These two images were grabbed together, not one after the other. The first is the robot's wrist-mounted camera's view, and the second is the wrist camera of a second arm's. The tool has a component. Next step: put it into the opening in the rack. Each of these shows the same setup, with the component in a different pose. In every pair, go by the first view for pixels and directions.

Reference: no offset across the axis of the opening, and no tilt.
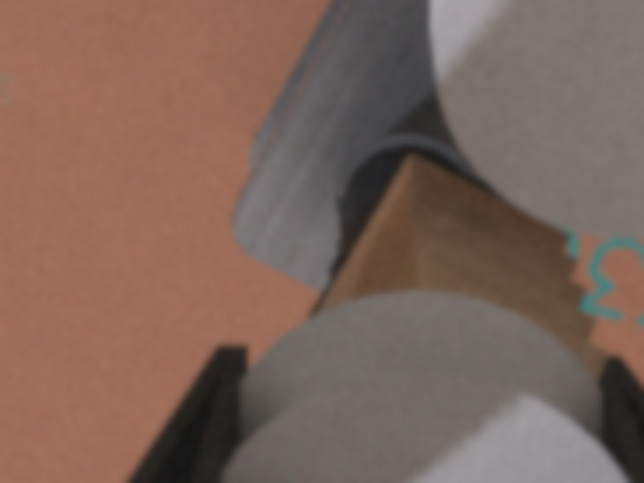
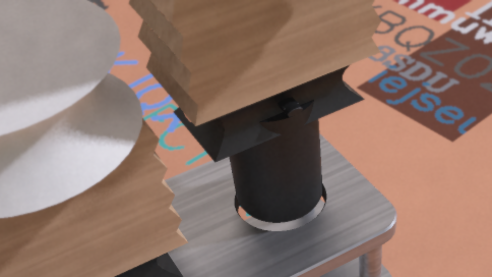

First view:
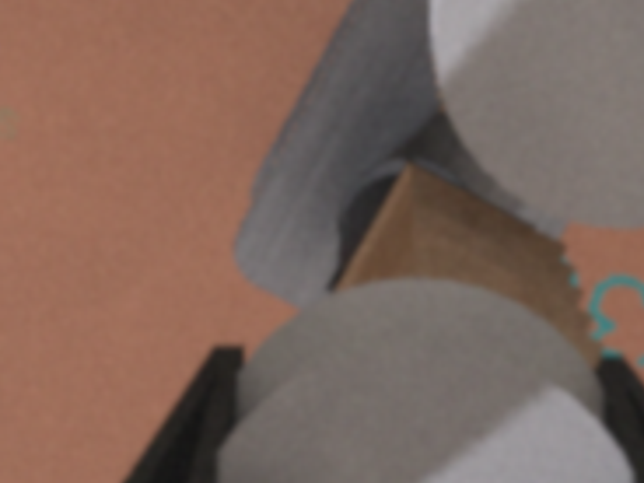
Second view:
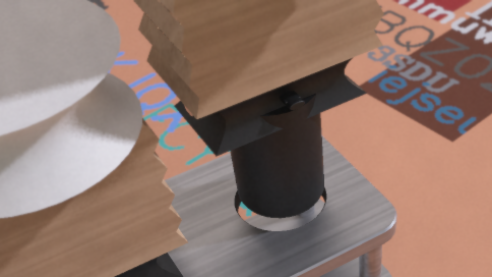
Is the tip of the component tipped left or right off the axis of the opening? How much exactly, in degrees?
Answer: 0°
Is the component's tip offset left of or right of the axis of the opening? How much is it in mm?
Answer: 0.4 mm left

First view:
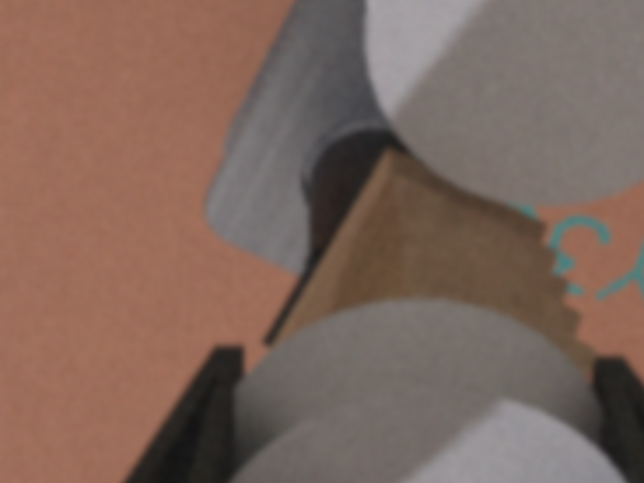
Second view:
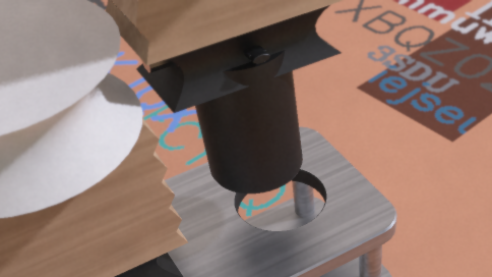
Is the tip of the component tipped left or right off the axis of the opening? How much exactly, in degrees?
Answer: 4° left
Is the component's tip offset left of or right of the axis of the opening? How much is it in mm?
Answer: 0.9 mm right

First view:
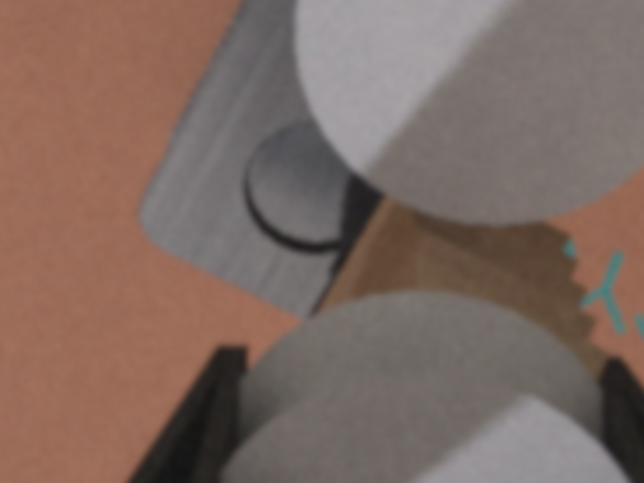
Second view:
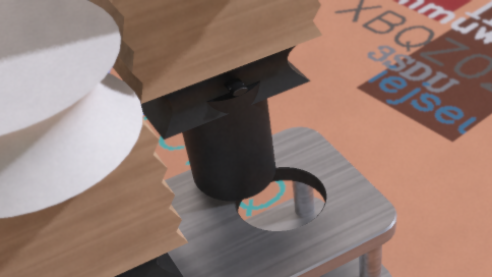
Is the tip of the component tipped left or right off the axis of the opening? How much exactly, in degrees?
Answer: 0°
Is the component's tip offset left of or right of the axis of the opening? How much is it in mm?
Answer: 12.6 mm right

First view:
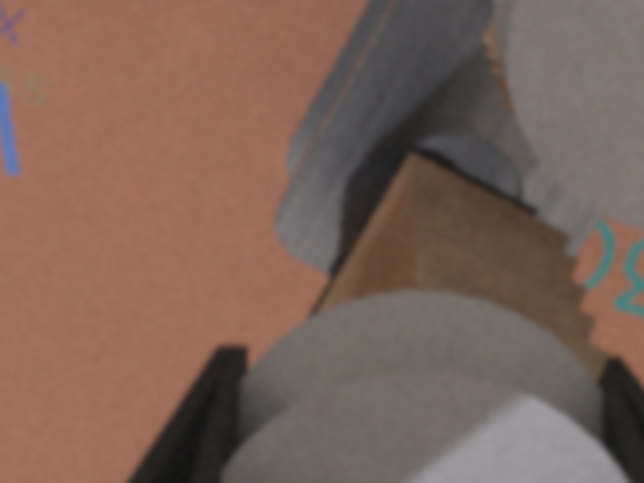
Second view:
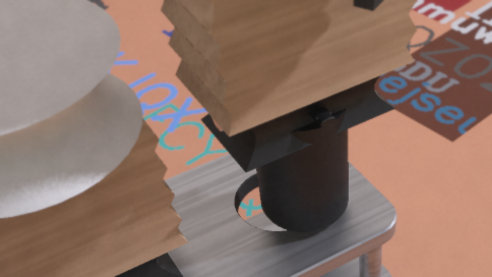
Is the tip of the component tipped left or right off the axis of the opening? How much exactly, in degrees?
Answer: 1° right
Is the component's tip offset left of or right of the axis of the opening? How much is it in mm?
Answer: 6.0 mm left
